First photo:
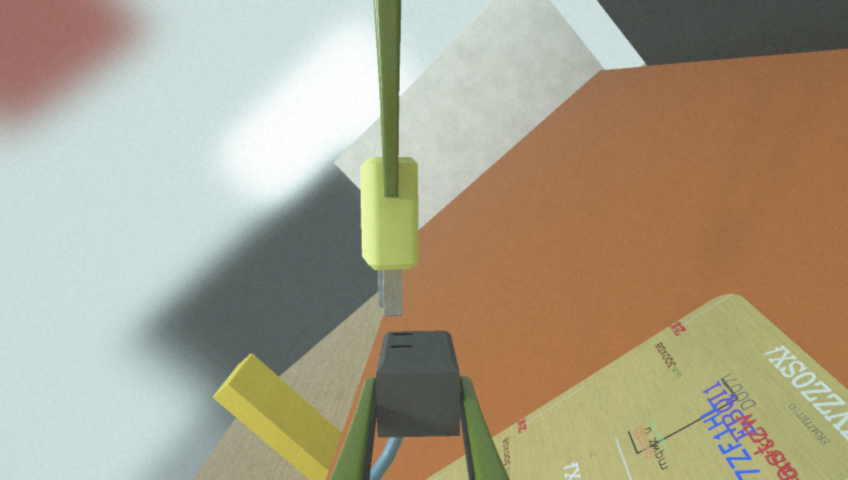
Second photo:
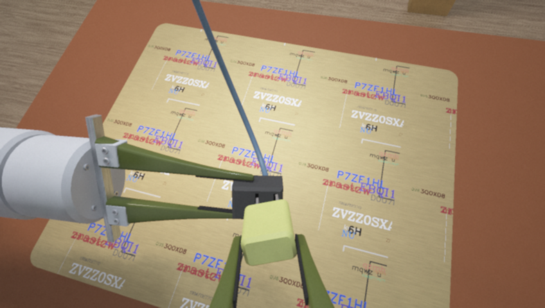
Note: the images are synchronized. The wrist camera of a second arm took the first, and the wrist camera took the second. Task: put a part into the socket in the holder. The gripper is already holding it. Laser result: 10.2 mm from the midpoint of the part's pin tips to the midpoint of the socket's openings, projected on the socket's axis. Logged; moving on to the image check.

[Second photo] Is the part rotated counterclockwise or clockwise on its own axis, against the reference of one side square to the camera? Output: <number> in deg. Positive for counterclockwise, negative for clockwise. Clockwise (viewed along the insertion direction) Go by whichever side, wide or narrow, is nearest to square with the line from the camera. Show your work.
Across its leading end, its midline runs from (257, 202) to (278, 198)
Square to the camera, that would run from (257, 200) to (278, 199)
So it's rolled about 10° counterclockwise
So: +10
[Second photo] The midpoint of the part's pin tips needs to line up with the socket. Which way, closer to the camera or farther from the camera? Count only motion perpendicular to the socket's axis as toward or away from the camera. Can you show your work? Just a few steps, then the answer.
The second photo: leading end at (267, 200), socket at (265, 198)
The first photo: leading end at (390, 311), socket at (401, 340)
Let g be the gap along the axis, d the offset away from the second photo's camera, and s the offset to the right in the second photo
s ≈ 1.3 mm
In the second photo it looks 1.1 mm out along the axis: 0.46 g + 0.89 d - 0.01 s = 1.1
In the first photo it looks 10.1 mm out along the axis: 0.94 g - 0.01 d + 0.33 s = 10.1
Solving: g = 10.2 mm, d = -4.0 mm
So: farther
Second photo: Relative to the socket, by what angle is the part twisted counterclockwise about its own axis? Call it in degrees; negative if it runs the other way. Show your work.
Across its leading end, its midline runs from (257, 202) to (278, 198)
Matched to the socket, that would run from (257, 199) to (278, 200)
So it's rolled about 12° counterclockwise
So: +12
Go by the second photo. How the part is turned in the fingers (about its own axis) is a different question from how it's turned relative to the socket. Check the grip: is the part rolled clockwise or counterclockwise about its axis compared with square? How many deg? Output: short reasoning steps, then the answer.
Across its leading end, its midline runs from (257, 202) to (278, 198)
Square in the fingers, that would run from (257, 200) to (278, 199)
So it's rolled about 10° counterclockwise
So: 10 degrees counterclockwise
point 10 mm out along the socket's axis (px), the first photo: (401, 312)
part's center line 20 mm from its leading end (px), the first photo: (389, 255)
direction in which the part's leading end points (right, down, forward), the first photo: [0.01, 0.99, 0.11]
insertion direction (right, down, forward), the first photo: [0.01, 0.99, 0.13]
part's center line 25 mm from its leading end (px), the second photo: (268, 220)
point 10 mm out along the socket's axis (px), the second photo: (265, 205)
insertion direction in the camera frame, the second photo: [0.00, -0.33, 0.95]
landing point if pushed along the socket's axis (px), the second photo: (268, 193)
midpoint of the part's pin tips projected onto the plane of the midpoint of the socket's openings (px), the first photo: (390, 338)
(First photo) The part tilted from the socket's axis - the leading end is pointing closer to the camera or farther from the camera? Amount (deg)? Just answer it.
1 degree closer
